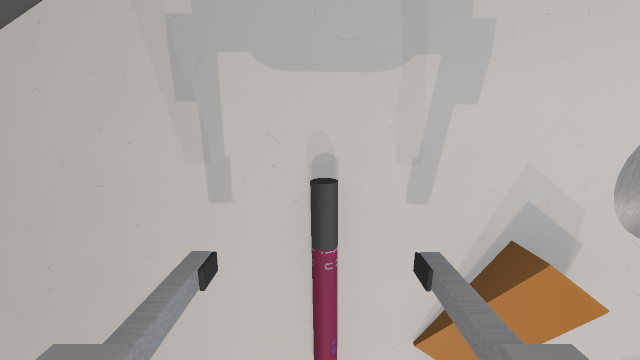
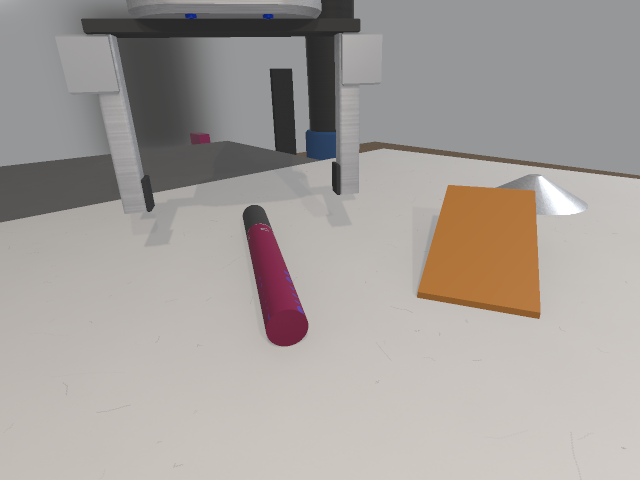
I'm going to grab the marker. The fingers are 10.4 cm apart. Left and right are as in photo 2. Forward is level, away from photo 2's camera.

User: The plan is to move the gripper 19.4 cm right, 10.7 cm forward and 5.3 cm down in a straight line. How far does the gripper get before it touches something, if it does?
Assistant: About 6.1 cm
